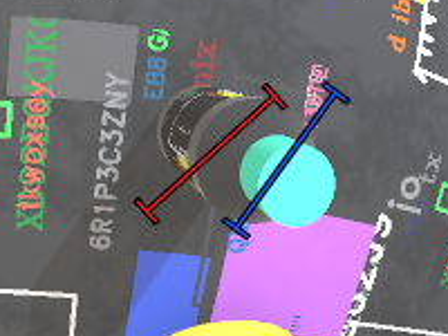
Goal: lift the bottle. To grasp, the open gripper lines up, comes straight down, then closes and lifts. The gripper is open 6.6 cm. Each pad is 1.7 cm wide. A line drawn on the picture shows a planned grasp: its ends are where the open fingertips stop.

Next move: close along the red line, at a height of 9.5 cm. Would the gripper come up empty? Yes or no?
Yes
